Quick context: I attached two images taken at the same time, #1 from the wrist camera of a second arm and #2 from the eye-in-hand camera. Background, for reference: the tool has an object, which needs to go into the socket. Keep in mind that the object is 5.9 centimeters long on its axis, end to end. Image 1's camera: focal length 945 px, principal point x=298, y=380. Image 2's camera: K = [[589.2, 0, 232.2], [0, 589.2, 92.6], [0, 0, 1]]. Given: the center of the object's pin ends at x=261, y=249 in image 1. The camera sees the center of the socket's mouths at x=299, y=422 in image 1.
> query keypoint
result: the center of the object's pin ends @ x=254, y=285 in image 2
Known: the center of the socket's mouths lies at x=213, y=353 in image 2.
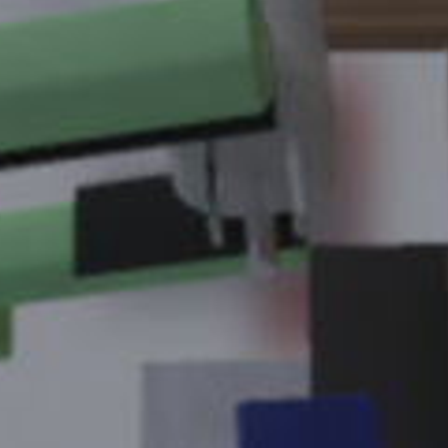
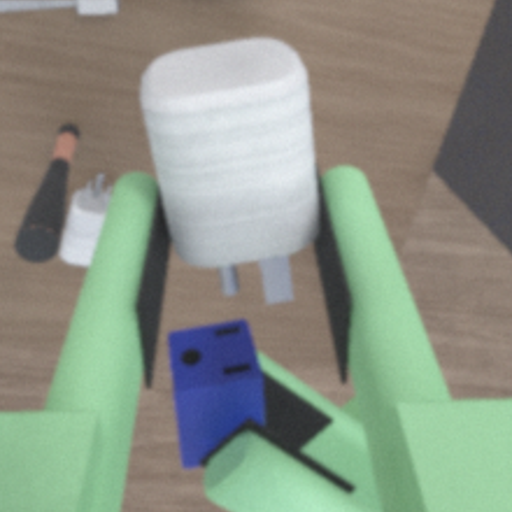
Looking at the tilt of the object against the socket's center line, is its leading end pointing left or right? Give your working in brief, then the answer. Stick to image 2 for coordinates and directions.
Leading end at x=254, y=285
50 mm back along its center line: x=225, y=103
If it were straight, that would be at x=250, y=98
The difference has a component of 24.9 px left
At about 4.83 px/mm, that's 24.9 / 4.83 = 5.2 mm
Its back end leans asin(5.2 / 50) = 6° that way, so its leading end points right
=> Right
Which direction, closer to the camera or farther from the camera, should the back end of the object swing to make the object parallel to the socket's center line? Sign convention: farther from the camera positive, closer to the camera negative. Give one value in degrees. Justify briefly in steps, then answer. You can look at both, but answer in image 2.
Leading end at x=254, y=285
50 mm back along its center line: x=225, y=103
If it were straight, that would be at x=250, y=98
The difference has a component of 2.2 px closer to the camera
At about 2.06 px/mm, that's 2.2 / 2.06 = 1.1 mm
Its back end leans asin(1.1 / 50) = 1° that way, so its leading end points farther from the camera
=> 1
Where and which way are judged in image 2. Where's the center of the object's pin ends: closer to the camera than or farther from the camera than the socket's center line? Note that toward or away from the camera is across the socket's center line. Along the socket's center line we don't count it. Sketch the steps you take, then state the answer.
Image 2: leading end at x=254, y=285, socket at x=213, y=353
Image 1: leading end at x=261, y=249, socket at x=299, y=422
Let g be the gap along the axis, d the offset away from image 2's camera, and s the offset to the right in image 2
s ≈ 11.1 mm
In image 2 it looks 14.2 mm out along the axis: 0.67 g + 0.74 d - 0.04 s = 14.2
In image 1 it looks 27.3 mm out along the axis: 0.94 g + 0.02 d + 0.33 s = 27.3
Solving: g = 25.2 mm, d = -3.0 mm
=> Closer
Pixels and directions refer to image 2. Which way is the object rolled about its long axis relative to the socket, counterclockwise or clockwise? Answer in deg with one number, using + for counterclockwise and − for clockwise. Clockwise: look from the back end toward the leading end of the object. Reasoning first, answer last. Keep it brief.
Across its leading end, its midline runs from x=221, y=291 to x=287, y=279
Matched to the socket, that would run from x=221, y=293 to x=286, y=277
So it's rolled about 6° clockwise
=> -6
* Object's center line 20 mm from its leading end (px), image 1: x=252, y=151
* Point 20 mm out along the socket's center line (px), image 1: x=290, y=308
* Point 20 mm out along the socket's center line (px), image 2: x=209, y=294
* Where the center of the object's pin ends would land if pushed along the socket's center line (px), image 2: x=255, y=360
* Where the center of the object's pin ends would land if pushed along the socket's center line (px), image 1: x=272, y=400
